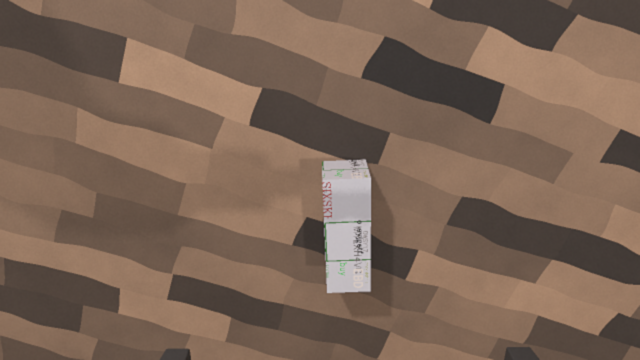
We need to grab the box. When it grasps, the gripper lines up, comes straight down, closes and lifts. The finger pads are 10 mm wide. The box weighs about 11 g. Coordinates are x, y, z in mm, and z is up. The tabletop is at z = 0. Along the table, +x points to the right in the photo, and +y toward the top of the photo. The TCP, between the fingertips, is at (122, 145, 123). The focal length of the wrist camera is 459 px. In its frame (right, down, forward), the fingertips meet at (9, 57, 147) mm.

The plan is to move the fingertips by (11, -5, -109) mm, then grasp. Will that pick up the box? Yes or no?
Yes

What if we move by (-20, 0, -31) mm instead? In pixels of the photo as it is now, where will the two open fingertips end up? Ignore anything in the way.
(159, 299) and (421, 298)

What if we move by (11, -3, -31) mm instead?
(240, 304) and (500, 302)

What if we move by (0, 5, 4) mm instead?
(186, 358) and (512, 356)
